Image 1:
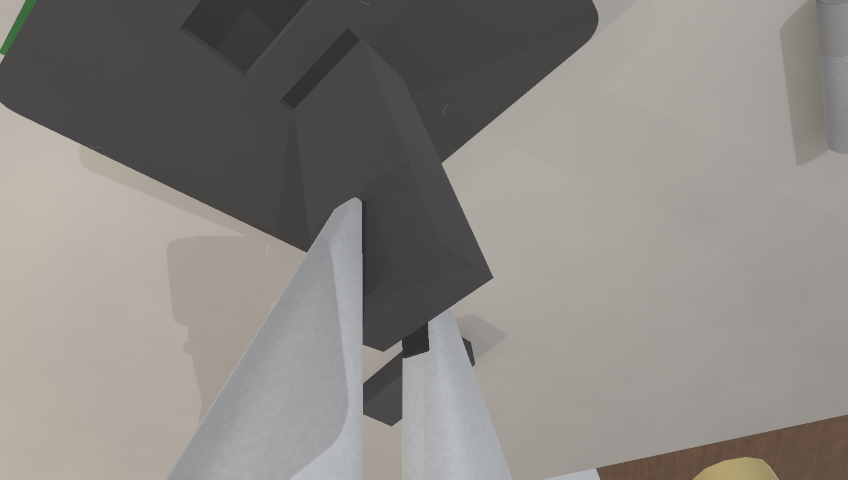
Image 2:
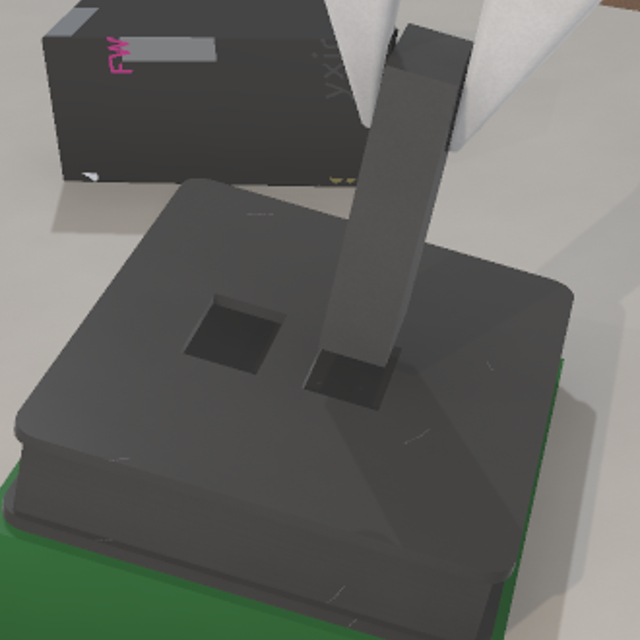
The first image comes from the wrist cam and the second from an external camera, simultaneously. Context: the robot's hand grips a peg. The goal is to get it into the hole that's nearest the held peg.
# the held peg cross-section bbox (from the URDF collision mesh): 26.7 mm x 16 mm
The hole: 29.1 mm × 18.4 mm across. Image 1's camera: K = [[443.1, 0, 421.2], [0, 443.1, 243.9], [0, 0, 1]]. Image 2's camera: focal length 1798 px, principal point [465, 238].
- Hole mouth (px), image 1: [336, 87]
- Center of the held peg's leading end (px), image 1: [348, 93]
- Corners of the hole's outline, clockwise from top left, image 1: [347, 27], [393, 72], [327, 137], [278, 101]
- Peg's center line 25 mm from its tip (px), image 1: [363, 145]
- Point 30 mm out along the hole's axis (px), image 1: [351, 146]
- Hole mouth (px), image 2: [353, 367]
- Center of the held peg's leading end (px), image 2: [363, 329]
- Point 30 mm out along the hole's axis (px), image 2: [380, 259]
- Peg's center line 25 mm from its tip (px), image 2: [386, 238]
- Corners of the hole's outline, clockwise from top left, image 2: [329, 326], [402, 348], [378, 411], [301, 388]
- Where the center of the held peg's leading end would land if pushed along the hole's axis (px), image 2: [355, 360]
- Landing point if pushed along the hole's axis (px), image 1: [344, 78]

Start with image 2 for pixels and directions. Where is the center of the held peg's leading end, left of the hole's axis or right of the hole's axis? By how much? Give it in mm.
0.1 mm right

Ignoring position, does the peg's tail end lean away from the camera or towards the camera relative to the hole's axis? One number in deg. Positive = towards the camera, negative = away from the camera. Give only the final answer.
0.0

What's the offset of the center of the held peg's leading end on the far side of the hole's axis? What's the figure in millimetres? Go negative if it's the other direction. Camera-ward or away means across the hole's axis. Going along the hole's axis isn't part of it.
+3.5

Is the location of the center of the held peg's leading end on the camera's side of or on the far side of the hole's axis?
Far side

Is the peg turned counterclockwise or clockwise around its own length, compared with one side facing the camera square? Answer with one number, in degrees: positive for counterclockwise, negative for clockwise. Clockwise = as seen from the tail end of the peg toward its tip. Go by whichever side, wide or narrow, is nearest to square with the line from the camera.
-4.7

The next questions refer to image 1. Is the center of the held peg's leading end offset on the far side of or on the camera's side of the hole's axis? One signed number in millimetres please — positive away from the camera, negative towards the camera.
-2.1
